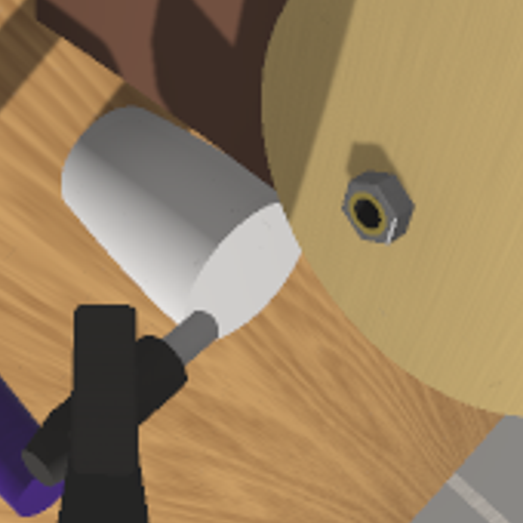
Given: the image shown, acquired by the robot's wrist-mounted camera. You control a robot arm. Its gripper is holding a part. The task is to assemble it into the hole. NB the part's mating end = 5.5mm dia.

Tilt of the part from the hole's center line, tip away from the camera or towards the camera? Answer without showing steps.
away
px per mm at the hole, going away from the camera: 3.7
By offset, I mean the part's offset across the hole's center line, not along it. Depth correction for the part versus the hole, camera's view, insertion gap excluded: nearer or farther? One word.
nearer
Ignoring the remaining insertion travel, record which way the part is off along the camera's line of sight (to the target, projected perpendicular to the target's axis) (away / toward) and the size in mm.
Away, 3 mm
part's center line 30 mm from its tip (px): (73, 437)
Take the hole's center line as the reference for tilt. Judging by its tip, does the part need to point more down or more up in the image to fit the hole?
down
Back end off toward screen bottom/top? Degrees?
Toward screen bottom, 7.0°
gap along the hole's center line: 38 mm
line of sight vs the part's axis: 57.0°
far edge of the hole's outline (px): (358, 219)
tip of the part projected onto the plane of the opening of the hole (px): (362, 224)
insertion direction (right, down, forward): [0.79, -0.48, 0.38]
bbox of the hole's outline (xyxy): [354, 197, 380, 229]
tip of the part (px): (208, 322)
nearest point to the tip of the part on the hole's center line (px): (212, 310)
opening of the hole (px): (367, 213)
